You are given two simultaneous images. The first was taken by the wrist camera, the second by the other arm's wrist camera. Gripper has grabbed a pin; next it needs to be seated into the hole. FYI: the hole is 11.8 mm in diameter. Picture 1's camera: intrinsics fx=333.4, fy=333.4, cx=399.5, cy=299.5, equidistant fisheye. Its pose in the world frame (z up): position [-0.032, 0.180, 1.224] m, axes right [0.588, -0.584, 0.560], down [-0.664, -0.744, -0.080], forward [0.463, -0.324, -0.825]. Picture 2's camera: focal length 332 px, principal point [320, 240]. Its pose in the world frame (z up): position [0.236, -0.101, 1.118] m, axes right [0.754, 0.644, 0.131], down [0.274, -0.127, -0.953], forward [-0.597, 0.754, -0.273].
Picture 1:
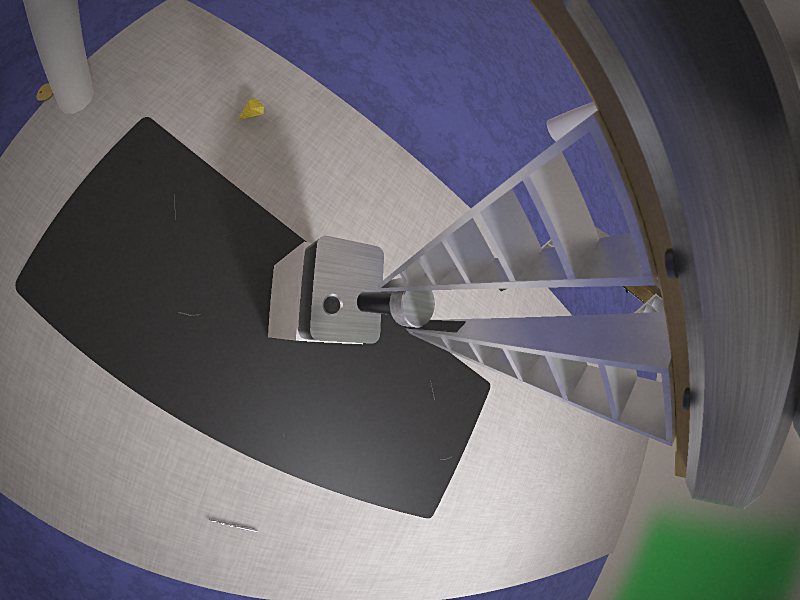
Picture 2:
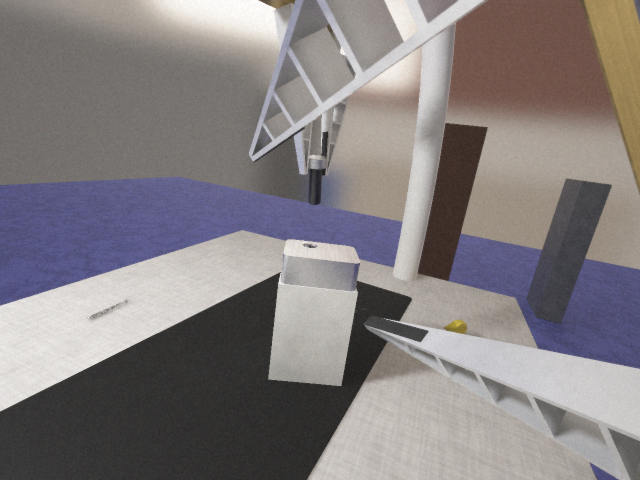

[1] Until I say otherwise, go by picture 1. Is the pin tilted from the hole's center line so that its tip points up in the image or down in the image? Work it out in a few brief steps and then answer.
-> Tip at [364, 301]
30 mm back along its center line: [401, 303]
If it were straight, that would be at [395, 296]
The difference has a component of 7.5 px down in the image
At about 2.16 px/mm, that's 7.5 / 2.16 = 3.5 mm
Its back end leans asin(3.5 / 30) = 7° that way, so its tip points up in the image
Answer: up
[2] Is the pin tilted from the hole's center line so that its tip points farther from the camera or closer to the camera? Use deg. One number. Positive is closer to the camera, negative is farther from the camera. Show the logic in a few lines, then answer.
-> If it were straight, the pin would be seen about 28° from end-on
It's seen about 35° from end-on
Its back end leans 35 - 28 = 7° farther from the camera, so its tip points closer to the camera
Answer: +7
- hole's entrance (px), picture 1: [332, 304]
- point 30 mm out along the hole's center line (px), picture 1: [353, 301]
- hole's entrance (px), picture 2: [310, 245]
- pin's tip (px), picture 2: [314, 203]
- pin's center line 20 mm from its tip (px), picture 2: [315, 182]
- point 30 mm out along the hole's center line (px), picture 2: [314, 215]
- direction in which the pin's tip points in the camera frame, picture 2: [-0.05, 0.92, 0.40]
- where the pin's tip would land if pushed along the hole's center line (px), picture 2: [309, 245]
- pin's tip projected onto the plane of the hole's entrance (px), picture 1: [334, 306]
